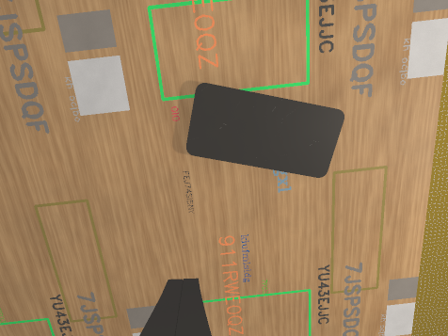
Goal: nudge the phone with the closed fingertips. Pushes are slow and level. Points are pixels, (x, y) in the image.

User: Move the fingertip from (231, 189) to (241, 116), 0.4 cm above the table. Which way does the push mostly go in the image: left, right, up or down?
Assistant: up

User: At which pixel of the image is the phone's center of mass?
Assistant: (263, 132)

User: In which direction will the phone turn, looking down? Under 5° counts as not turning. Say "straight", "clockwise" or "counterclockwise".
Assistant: clockwise
